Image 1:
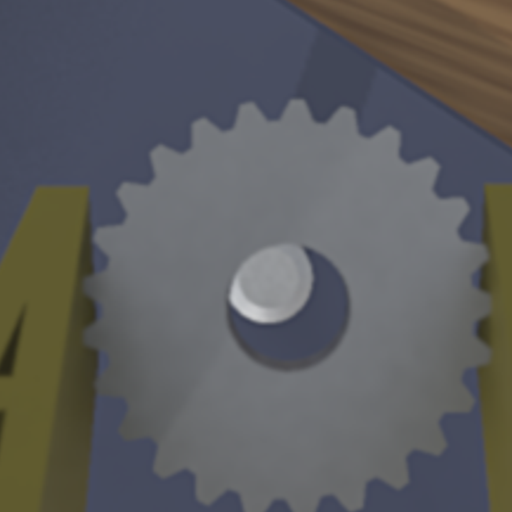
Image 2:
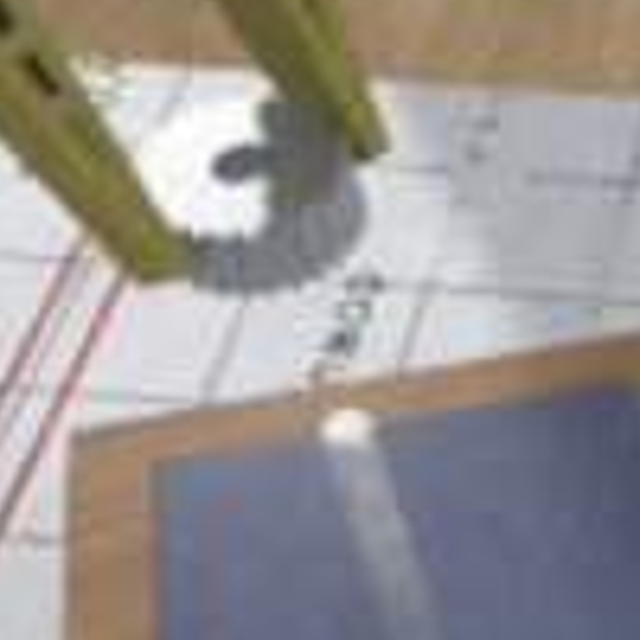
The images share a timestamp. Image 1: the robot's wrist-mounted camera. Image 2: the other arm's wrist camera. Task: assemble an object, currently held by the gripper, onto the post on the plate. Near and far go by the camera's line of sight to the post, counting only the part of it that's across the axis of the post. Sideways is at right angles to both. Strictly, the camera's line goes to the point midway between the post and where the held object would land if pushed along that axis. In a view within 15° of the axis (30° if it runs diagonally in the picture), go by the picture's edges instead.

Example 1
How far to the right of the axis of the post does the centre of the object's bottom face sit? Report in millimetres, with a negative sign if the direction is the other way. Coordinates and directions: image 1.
1.7

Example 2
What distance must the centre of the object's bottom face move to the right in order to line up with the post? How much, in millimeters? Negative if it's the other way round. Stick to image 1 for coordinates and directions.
-1.7

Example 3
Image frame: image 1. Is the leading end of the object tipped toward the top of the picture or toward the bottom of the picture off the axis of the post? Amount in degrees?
0°
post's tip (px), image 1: [268, 278]
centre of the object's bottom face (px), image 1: [288, 300]
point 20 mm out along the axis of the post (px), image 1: [267, 286]
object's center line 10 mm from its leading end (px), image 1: [288, 306]
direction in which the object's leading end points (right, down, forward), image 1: [0.00, 0.14, 0.99]
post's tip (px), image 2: [343, 424]
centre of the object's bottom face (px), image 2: [263, 227]
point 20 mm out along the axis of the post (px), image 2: [313, 334]
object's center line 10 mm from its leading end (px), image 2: [244, 171]
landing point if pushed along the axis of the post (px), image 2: [333, 429]
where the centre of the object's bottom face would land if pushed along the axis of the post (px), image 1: [286, 281]

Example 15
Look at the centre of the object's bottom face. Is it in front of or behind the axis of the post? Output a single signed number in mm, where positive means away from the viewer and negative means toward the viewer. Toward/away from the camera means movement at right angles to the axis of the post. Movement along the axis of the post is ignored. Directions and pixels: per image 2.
-0.5

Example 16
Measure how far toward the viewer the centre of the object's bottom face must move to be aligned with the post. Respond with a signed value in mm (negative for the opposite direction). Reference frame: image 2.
-0.5
